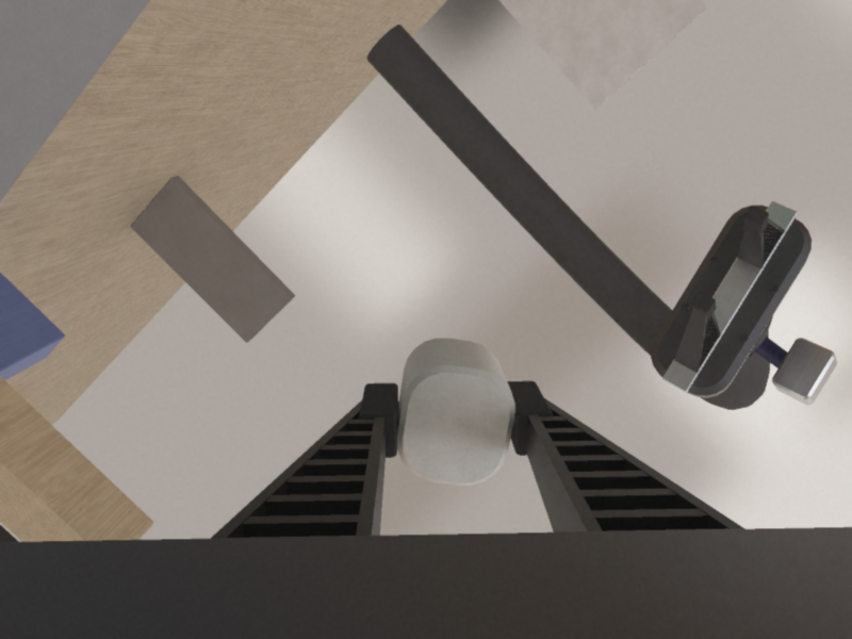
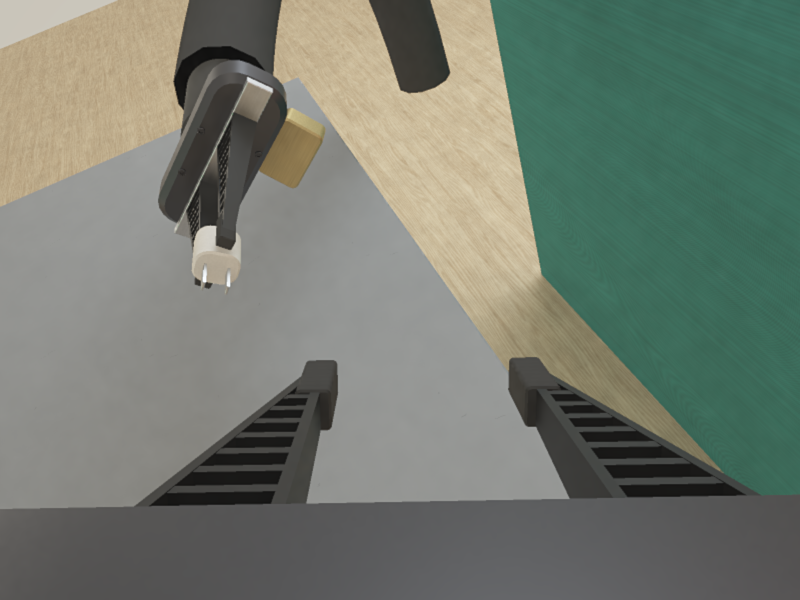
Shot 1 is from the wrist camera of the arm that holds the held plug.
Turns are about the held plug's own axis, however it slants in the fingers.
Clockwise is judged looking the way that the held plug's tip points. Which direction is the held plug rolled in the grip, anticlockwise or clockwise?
clockwise

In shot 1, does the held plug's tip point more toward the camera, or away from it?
away

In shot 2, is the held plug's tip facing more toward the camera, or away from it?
toward
